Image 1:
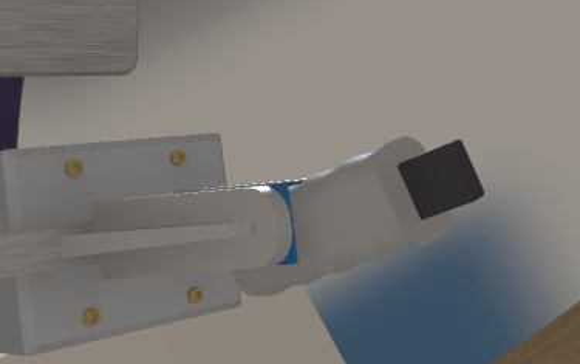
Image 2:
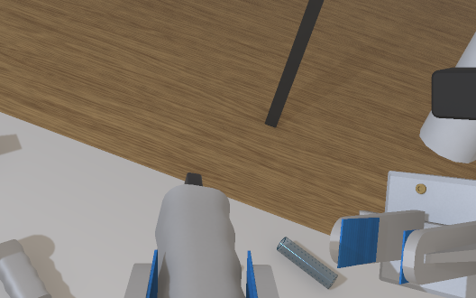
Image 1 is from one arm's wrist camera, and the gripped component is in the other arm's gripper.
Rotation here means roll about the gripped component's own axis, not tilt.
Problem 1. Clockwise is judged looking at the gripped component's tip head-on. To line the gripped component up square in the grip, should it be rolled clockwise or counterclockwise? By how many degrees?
Clockwise, 13°
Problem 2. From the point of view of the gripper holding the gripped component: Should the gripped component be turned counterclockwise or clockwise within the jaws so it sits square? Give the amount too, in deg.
Counterclockwise, 13°
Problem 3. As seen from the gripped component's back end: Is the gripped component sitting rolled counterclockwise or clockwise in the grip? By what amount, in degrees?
Clockwise, 13°
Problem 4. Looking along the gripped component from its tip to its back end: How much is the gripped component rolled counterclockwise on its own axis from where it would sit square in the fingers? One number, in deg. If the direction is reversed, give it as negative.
13
